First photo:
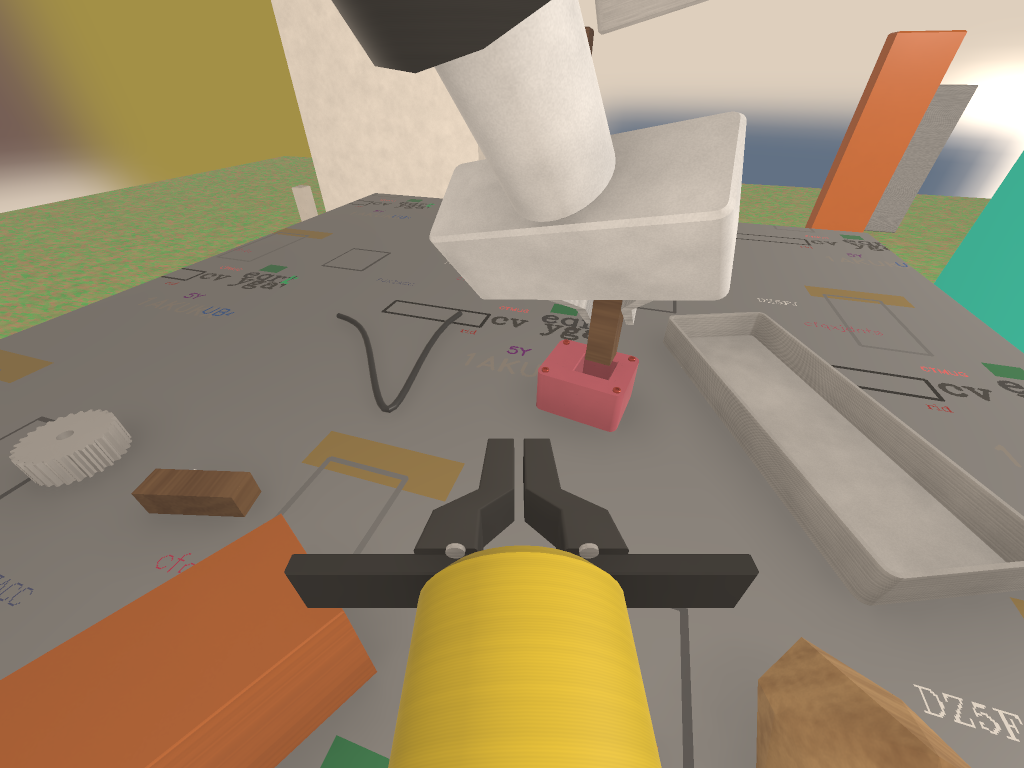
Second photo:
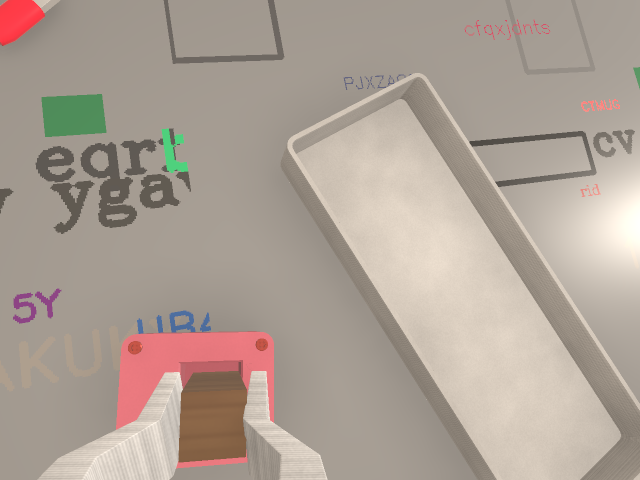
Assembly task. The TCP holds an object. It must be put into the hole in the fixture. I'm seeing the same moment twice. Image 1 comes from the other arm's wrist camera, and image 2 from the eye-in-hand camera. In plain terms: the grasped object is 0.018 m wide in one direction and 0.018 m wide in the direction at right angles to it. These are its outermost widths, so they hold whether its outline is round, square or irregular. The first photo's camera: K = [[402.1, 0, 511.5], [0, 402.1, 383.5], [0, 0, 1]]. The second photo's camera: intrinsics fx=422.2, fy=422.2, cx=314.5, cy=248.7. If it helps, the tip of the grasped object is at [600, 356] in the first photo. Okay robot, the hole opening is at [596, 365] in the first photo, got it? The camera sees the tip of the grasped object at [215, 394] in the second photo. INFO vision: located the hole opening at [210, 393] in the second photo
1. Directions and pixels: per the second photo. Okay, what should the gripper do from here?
It's lined up and straight, so push it straight in.

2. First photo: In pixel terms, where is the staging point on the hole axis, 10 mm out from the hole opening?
[597, 354]

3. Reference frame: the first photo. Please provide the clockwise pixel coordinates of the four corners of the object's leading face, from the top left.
[592, 347], [616, 353], [609, 366], [584, 359]

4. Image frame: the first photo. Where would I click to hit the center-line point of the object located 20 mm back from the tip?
[605, 332]

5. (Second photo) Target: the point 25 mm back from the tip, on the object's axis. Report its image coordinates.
[214, 405]

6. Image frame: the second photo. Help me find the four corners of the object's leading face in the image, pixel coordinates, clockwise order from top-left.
[193, 372], [238, 370], [237, 416], [191, 419]

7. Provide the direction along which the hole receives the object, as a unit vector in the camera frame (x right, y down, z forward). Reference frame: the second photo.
[-0.21, 0.18, 0.96]

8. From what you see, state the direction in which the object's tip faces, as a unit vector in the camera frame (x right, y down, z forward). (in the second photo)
[-0.22, 0.18, 0.96]

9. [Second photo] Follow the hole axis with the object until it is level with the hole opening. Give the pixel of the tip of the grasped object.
[215, 391]

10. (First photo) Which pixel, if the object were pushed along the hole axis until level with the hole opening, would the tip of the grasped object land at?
[599, 365]
